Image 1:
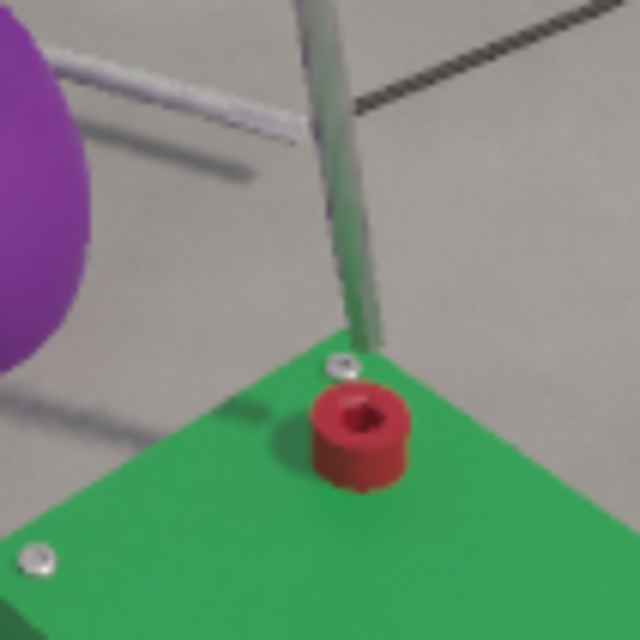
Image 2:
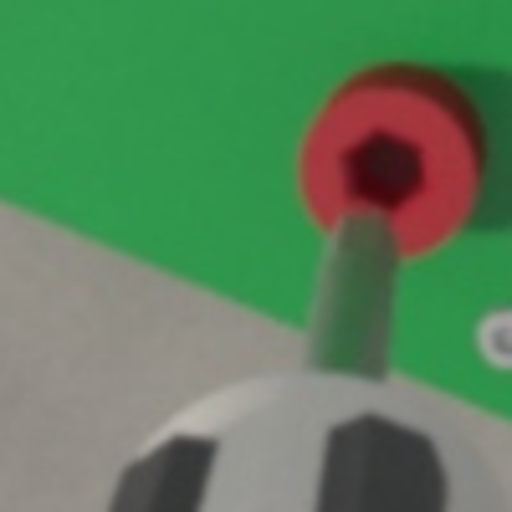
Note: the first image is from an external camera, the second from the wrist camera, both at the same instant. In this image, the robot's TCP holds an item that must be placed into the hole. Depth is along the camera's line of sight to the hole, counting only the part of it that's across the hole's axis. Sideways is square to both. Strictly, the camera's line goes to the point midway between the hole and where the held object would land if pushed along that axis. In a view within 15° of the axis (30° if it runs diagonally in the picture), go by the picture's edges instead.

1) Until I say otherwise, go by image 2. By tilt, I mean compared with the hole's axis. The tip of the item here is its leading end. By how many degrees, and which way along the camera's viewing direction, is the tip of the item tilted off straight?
7° away from the camera
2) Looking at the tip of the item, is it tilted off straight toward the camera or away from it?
Away
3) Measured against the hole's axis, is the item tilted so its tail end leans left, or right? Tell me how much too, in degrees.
right, 4 deg
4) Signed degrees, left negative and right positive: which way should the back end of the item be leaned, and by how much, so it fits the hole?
-4°
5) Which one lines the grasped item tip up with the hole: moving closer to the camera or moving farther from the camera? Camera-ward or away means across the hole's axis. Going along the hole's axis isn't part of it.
closer
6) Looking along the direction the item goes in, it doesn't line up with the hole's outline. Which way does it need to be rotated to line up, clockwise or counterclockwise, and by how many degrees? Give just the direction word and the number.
clockwise 22
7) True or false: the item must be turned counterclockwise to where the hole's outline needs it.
False
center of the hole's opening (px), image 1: (360, 414)
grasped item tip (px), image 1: (367, 342)
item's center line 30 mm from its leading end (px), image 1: (332, 117)
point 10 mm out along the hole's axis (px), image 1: (362, 341)
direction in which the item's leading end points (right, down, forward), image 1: [0.17, 0.86, 0.49]
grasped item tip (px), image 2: (363, 242)
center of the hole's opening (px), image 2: (386, 174)
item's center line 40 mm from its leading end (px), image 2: (331, 455)
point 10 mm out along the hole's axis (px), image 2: (360, 226)
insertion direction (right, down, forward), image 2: [0.12, -0.35, 0.93]
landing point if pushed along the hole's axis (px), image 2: (386, 195)
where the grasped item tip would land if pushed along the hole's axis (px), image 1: (365, 407)
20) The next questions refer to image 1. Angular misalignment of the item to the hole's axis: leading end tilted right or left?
right
